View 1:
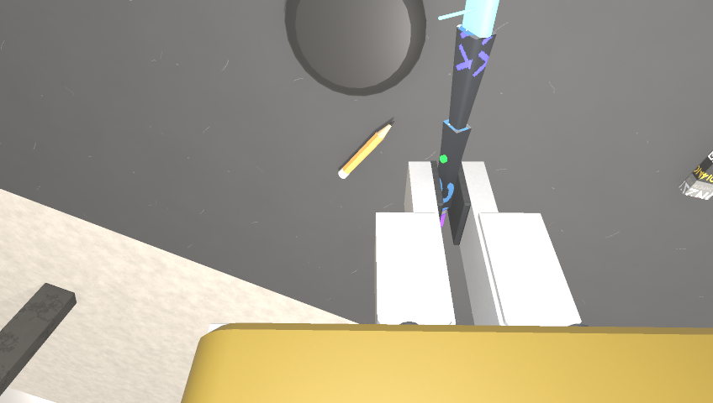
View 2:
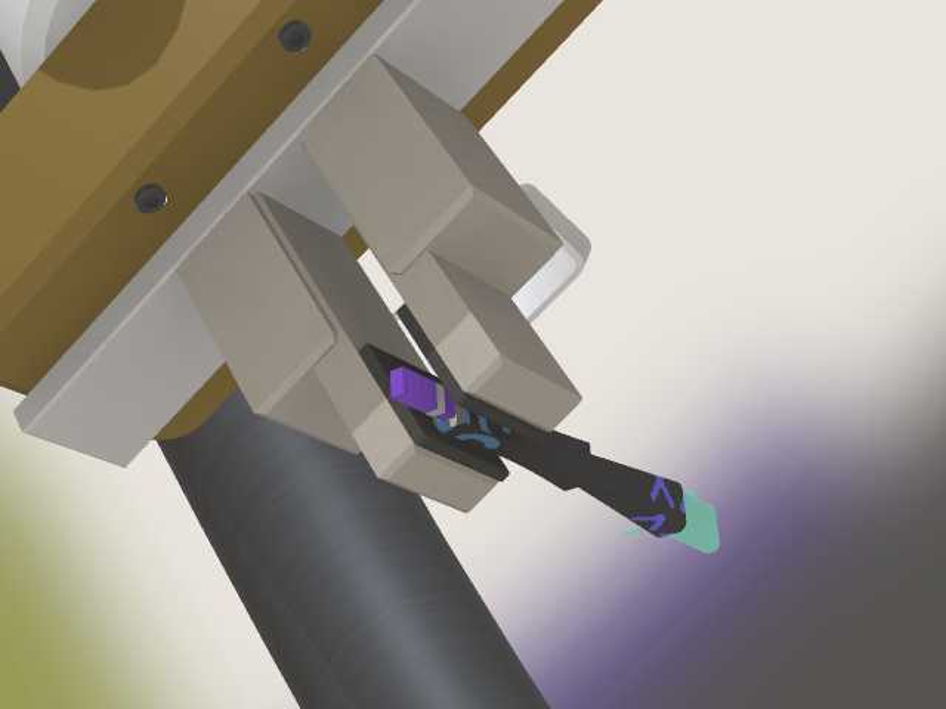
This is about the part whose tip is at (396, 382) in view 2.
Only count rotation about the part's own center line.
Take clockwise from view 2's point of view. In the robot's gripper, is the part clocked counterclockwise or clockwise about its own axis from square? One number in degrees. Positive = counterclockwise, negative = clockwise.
-28
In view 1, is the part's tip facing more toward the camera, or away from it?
away
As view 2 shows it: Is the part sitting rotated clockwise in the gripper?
yes
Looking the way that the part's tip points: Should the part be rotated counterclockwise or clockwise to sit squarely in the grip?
clockwise
